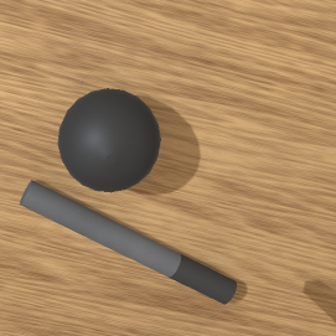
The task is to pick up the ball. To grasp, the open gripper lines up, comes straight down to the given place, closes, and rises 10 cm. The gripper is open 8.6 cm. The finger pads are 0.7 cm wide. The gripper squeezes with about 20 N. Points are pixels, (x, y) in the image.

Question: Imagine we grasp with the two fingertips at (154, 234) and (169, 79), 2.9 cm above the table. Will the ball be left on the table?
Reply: Yes.
